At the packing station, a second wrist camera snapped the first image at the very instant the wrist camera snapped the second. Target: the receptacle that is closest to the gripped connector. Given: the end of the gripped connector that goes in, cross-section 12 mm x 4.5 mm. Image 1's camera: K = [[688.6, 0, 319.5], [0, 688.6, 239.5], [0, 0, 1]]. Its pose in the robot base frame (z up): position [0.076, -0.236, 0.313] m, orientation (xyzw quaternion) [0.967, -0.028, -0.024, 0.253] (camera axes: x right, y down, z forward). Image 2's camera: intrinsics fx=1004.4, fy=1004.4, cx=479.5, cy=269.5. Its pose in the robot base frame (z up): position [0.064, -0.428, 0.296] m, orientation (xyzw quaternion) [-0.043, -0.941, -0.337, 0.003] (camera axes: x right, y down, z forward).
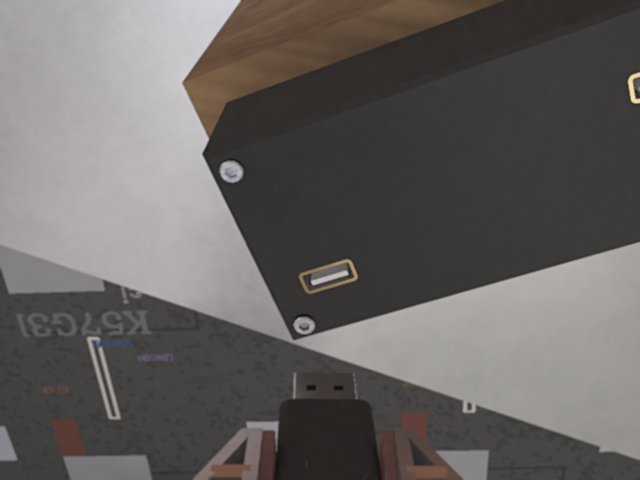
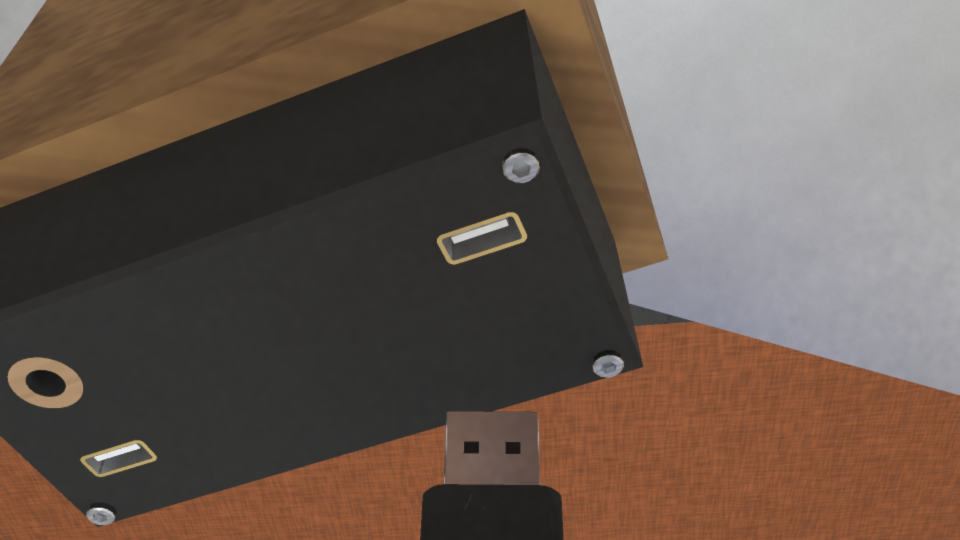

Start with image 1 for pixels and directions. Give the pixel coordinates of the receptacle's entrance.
[328, 276]

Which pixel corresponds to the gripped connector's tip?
[324, 381]

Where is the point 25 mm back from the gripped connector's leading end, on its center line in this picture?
[327, 463]

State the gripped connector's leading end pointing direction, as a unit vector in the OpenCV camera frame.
[-0.01, -0.36, 0.93]

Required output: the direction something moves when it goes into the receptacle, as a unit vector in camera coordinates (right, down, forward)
[0.03, -0.49, 0.87]

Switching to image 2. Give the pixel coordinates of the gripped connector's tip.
[492, 419]

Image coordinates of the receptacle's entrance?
[481, 238]

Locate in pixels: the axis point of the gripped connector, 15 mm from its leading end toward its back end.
[491, 523]

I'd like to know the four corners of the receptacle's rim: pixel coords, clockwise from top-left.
[440, 239], [512, 215], [523, 237], [452, 261]

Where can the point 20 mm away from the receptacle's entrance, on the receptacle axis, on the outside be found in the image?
[486, 321]

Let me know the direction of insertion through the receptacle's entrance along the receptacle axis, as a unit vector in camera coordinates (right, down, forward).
[-0.03, -0.63, 0.77]

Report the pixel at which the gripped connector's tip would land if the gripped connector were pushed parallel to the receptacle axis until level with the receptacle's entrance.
[481, 238]

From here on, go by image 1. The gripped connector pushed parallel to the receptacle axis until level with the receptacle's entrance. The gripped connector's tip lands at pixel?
[328, 276]

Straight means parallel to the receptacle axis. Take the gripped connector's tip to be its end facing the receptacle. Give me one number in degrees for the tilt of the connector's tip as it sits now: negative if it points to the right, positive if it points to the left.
+2°

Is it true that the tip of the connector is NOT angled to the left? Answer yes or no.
no

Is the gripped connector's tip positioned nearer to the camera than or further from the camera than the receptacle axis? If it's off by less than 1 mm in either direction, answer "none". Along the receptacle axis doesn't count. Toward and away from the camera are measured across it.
none

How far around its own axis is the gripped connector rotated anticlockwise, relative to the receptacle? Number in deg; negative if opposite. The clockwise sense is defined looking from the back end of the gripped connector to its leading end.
-21

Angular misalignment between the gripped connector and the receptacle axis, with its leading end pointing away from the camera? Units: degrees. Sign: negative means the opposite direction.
9

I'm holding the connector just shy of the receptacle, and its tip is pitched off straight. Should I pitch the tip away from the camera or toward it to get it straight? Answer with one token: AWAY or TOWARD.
TOWARD

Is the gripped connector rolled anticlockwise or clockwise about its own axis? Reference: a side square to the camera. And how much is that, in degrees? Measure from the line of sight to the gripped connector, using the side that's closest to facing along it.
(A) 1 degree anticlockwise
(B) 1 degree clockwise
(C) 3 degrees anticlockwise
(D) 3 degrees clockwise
D
